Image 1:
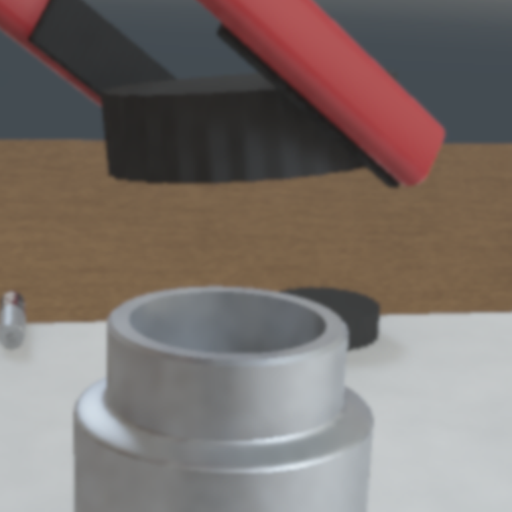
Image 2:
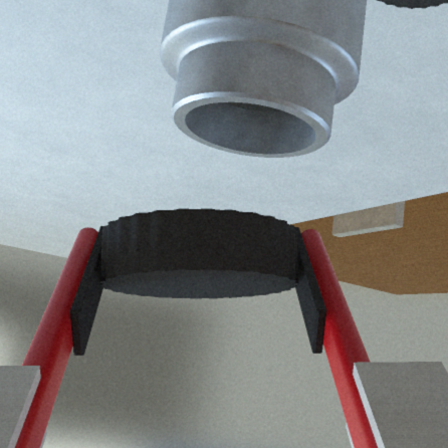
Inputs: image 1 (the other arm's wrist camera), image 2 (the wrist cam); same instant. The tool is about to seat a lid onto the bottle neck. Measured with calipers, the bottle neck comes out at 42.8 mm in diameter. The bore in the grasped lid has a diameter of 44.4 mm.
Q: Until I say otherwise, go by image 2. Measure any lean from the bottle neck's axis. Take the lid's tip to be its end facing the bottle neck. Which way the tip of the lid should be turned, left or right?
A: It should be turned to the right.
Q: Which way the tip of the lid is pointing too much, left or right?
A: It points too much to the left.
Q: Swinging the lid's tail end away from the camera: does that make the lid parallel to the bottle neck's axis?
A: yes
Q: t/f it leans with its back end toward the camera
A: true
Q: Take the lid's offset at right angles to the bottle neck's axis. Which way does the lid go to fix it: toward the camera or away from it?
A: Away from the camera, 2.6 mm.
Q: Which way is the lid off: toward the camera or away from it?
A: Toward the camera, 2.6 mm.
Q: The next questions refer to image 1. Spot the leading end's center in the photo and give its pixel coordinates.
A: (255, 163)
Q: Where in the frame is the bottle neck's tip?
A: (228, 320)
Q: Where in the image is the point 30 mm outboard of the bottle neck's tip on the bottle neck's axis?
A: (234, 152)
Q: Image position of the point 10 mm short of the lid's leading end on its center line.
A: (250, 101)
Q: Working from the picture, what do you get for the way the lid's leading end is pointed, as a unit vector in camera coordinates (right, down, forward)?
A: [0.06, 0.96, 0.26]
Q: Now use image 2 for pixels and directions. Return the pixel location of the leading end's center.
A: (200, 233)
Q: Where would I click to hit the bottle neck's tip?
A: (250, 130)
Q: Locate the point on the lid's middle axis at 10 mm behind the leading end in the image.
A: (200, 273)
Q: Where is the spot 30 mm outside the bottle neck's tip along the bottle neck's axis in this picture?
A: (234, 240)
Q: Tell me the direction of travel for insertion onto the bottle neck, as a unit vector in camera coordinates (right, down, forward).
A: [0.13, -0.96, 0.23]
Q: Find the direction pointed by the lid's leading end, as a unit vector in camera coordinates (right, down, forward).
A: [-0.01, -0.97, 0.25]
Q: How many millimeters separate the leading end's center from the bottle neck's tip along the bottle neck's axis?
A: 30.1 mm
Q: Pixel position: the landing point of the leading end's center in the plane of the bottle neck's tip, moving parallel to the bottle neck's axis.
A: (218, 122)
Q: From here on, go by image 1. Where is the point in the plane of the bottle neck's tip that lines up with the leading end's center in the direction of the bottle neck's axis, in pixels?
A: (247, 336)
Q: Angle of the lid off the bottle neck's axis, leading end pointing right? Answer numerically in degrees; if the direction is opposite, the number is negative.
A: 6.5
